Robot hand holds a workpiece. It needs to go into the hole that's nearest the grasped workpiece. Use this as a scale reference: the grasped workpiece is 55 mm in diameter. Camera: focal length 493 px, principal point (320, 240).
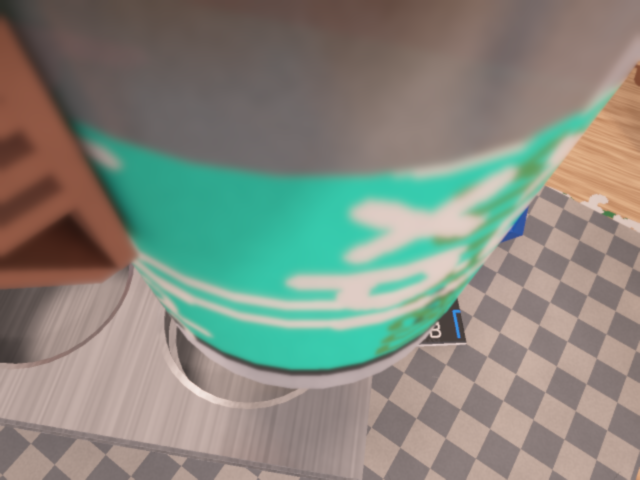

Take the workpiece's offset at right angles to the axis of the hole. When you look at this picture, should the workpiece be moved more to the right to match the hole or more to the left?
left
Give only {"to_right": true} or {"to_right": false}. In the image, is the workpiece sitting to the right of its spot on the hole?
{"to_right": true}
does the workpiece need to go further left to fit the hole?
yes
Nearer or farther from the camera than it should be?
nearer
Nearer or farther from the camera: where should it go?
farther
